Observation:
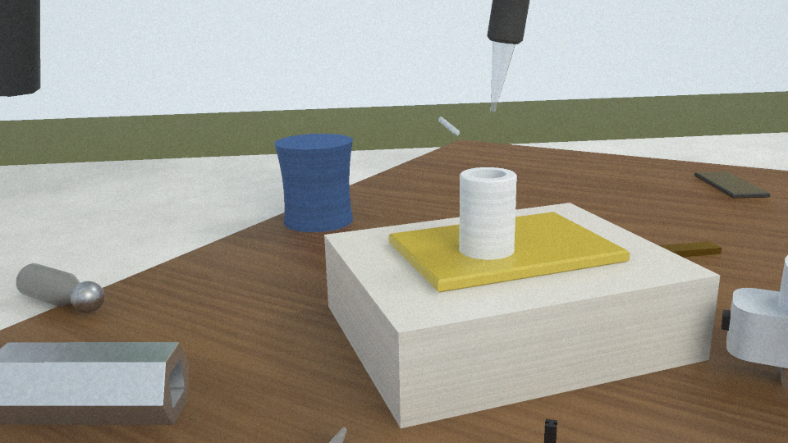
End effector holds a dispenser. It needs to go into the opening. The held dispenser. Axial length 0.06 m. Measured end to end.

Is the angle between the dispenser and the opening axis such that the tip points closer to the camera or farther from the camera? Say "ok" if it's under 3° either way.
ok

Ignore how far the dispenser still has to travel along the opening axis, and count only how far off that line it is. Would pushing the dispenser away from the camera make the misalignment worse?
Yes

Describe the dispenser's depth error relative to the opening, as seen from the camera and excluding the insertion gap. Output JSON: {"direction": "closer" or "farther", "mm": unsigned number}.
{"direction": "farther", "mm": 8}

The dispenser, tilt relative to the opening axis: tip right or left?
left

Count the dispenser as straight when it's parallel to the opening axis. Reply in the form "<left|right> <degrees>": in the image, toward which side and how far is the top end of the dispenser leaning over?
right 8
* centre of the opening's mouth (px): (488, 173)
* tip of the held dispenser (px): (492, 111)
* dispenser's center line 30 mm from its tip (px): (509, 8)
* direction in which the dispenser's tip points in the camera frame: [-0.11, 0.93, 0.35]

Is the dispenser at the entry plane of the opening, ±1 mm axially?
no
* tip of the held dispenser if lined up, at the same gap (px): (489, 116)
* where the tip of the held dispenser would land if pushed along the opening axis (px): (491, 167)
